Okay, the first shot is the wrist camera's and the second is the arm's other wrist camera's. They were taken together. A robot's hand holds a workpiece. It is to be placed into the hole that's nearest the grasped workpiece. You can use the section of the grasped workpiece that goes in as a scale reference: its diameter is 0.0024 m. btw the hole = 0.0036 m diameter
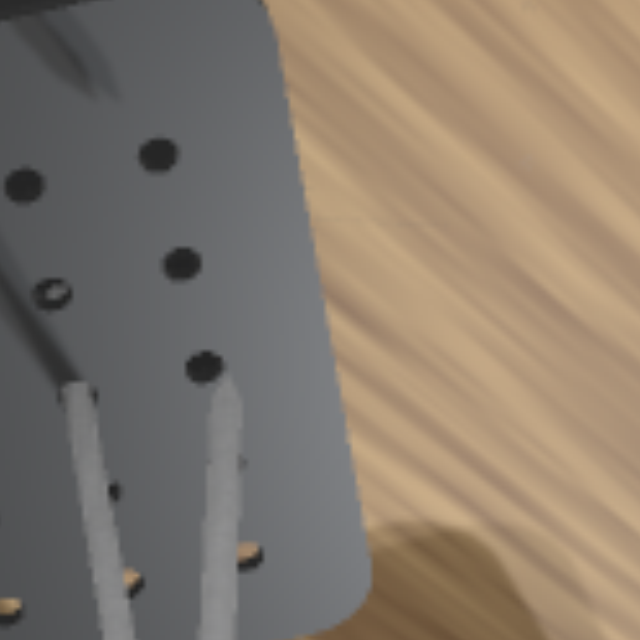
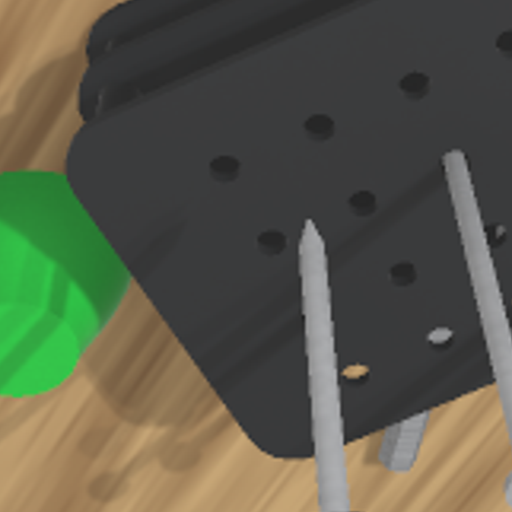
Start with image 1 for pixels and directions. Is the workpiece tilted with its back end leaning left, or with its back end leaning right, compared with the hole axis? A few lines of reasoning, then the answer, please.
Tip at x=227, y=375
20 mm back along its center line: x=221, y=542
If it were straight, that would be at x=273, y=549
The difference has a component of 49.2 px left
At about 13.92 px/mm, that's 49.2 / 13.92 = 3.5 mm
Its back end leans asin(3.5 / 20) = 10° that way, so its tip points right
Answer: Left

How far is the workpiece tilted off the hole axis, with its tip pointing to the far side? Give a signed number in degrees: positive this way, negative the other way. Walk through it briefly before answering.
Tip at x=227, y=375
20 mm back along its center line: x=221, y=542
If it were straight, that would be at x=273, y=549
The difference has a component of 15.5 px to the near side
At about 10.43 px/mm, that's 15.5 / 10.43 = 1.5 mm
Its back end leans asin(1.5 / 20) = 4° that way, so its tip points to the far side
Answer: +4

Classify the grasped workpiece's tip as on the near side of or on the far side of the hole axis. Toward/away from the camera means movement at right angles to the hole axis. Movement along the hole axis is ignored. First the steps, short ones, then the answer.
Image 1: tip at x=227, y=375, hole at x=182, y=264
Image 2: tip at x=309, y=219, hole at x=319, y=127
Let g be the gap along the axis, d the offset away from image 1's camera, and s the offset to the right in image 1
s ≈ 1.3 mm
In image 1 it looks 9.4 mm out along the axis: 0.59 g + 0.8 d = 9.4
In image 2 it looks 9.0 mm out along the axis: 0.53 g - 0.32 d - 0.78 s = 9.0
Solving: g = 18.0 mm, d = -1.5 mm
Answer: Near side

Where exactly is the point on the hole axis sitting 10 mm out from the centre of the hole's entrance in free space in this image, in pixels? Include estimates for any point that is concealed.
x=200, y=334

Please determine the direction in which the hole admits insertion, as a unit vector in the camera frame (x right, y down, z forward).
[-0.12, -0.47, 0.87]

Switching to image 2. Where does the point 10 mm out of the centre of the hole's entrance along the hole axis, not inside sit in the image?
x=324, y=178

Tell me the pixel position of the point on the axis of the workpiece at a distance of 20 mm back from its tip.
x=323, y=384

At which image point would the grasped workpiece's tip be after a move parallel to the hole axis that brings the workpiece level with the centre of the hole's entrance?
x=301, y=125

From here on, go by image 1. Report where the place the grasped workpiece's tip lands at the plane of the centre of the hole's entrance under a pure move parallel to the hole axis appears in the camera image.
x=193, y=247
